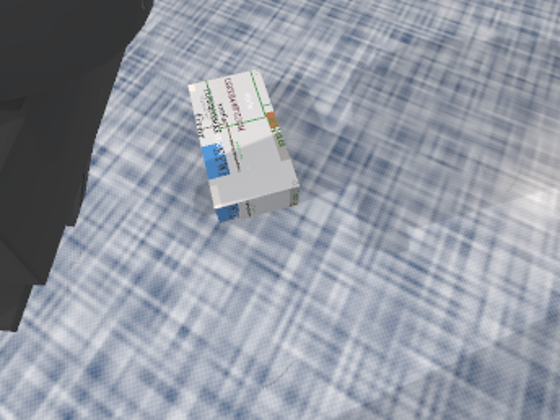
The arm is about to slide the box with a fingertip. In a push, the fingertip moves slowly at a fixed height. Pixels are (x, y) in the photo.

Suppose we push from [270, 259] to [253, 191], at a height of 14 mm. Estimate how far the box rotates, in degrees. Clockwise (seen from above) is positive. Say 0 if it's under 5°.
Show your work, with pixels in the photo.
In the photo, it goes mostly up.
The center of mass is at [240, 142].
The push's line passes through the center of mass.
Pushing up, through the center of mass, slides it with almost no turn.
Answer: 0
